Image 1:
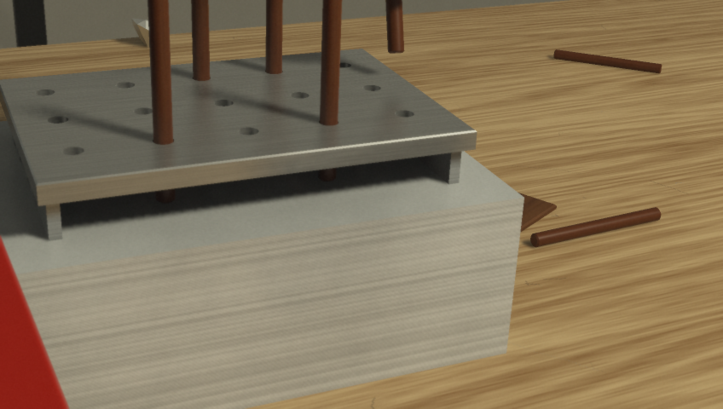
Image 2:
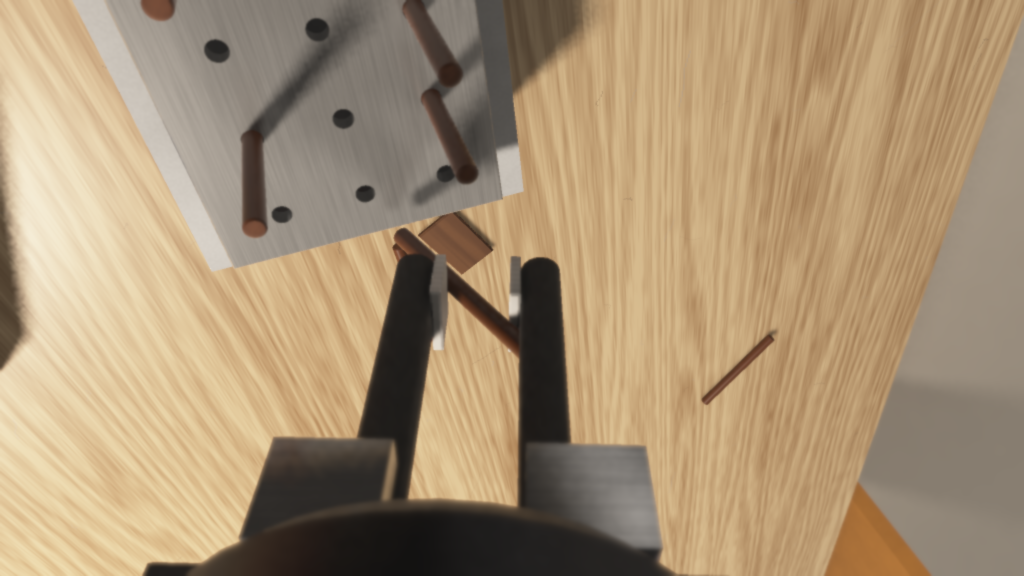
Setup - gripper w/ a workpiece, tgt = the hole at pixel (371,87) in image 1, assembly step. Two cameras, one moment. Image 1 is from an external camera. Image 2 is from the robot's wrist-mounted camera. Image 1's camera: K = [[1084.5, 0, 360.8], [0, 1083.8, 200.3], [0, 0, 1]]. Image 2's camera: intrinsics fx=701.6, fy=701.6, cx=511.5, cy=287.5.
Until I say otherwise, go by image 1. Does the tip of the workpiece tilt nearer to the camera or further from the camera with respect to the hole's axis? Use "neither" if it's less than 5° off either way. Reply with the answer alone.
nearer
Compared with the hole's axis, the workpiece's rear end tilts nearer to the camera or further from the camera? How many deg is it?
21° further
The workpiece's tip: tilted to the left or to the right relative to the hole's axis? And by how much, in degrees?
6° right
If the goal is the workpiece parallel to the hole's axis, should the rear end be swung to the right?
yes
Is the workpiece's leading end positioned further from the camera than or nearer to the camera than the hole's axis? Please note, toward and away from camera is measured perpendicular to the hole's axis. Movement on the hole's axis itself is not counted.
further
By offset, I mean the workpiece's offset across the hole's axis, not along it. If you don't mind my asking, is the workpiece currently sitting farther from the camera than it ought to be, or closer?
farther
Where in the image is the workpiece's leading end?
(396, 53)
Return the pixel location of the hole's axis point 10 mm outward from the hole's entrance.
(373, 53)
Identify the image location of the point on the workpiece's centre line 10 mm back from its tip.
(394, 17)
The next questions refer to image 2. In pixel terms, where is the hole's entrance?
(365, 193)
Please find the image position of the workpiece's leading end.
(400, 234)
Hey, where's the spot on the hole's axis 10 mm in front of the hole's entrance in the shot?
(370, 215)
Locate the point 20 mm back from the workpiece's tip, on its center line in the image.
(443, 274)
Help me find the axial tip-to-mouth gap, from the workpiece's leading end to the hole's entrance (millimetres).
7.5
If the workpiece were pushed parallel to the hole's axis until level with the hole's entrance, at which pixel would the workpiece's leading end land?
(395, 218)
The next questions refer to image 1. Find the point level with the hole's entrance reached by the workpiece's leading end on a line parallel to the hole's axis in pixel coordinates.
(394, 78)
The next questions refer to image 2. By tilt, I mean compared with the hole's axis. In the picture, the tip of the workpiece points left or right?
left
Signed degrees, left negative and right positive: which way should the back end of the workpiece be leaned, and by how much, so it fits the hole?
-21°
